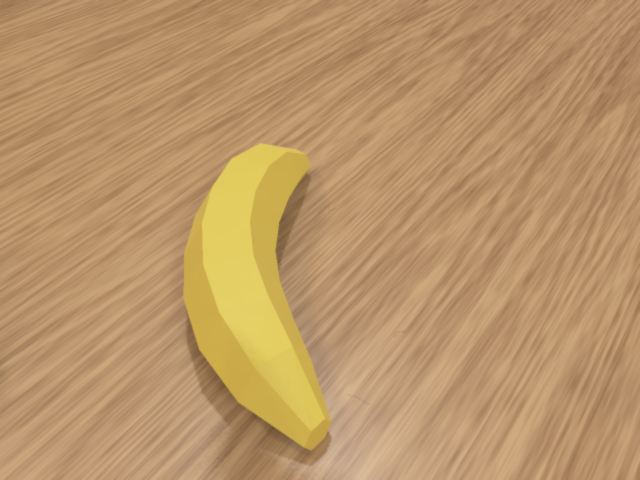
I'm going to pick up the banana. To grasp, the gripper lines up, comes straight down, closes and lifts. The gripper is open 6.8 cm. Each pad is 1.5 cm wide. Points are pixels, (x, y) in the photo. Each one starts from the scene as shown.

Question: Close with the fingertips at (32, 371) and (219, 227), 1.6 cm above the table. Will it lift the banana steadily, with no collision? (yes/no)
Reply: no

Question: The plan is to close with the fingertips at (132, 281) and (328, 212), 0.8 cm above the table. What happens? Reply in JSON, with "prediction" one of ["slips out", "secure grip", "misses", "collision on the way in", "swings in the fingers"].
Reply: {"prediction": "secure grip"}

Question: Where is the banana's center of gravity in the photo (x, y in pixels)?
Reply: (248, 253)
